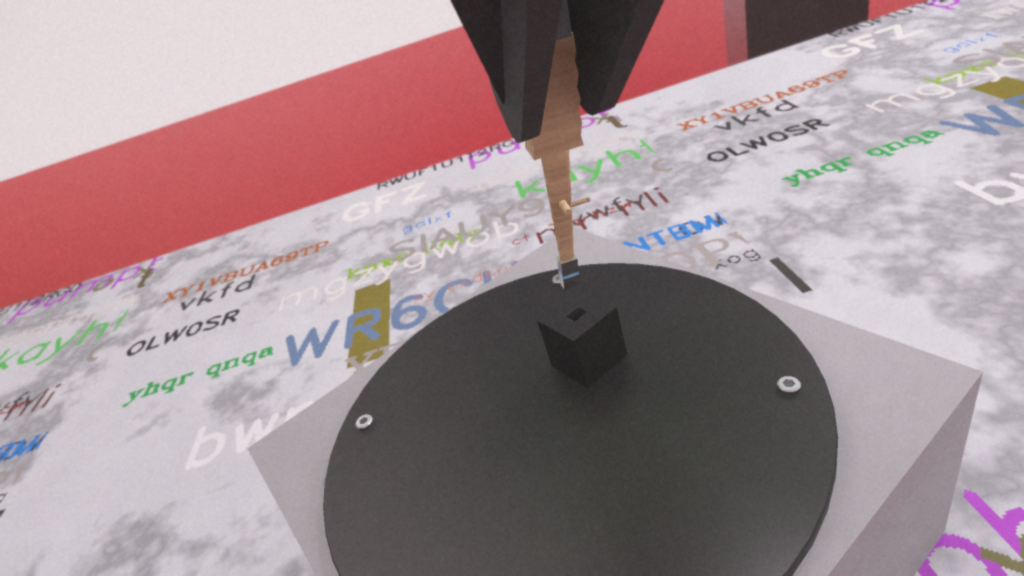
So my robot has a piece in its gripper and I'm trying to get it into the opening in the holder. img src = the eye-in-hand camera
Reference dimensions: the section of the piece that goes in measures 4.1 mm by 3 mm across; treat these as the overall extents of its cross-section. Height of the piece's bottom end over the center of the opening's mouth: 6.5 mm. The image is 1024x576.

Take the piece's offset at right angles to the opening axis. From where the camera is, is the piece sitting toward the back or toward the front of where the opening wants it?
back

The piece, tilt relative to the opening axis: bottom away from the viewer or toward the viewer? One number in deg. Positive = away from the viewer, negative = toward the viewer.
9.2

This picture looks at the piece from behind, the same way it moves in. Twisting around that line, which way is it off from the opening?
Clockwise.

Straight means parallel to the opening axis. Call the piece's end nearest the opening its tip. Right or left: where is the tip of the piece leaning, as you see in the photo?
left

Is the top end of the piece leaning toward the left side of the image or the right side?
Right side

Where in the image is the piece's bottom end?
[570, 283]

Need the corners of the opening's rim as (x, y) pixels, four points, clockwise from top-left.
[565, 316], [578, 306], [587, 311], [574, 321]

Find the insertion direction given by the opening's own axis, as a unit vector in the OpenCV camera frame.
[0.27, 0.79, 0.56]

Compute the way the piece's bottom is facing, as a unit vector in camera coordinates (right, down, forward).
[0.15, 0.71, 0.69]

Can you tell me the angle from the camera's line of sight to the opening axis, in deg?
52.0°

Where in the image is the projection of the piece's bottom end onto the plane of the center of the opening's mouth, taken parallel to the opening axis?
[575, 304]
